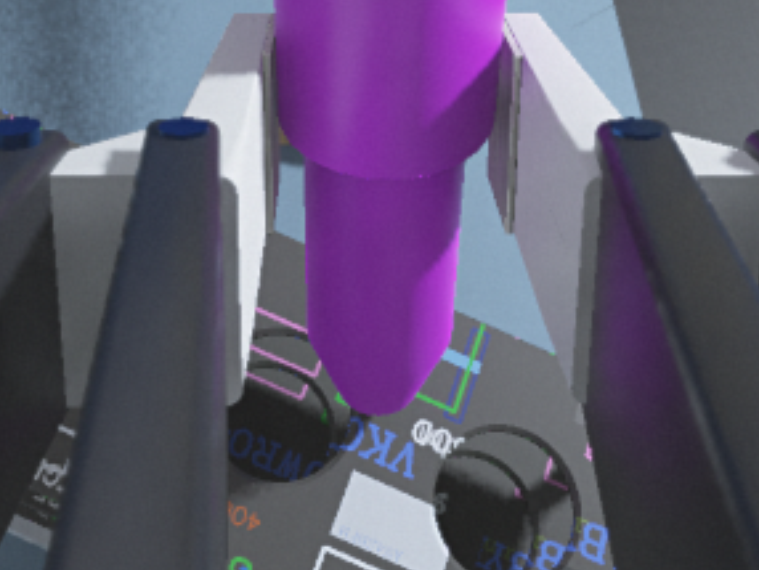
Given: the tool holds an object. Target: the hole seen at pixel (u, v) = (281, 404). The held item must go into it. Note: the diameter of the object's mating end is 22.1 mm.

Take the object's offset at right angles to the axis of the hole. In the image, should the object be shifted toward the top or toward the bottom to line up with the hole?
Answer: Toward the bottom
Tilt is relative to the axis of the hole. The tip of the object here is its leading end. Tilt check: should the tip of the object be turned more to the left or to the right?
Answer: left
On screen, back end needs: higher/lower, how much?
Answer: Lower, 26°
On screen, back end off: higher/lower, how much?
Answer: Higher, 26°
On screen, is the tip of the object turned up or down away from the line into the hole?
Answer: down
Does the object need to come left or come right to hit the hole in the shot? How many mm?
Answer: Left, 15 mm
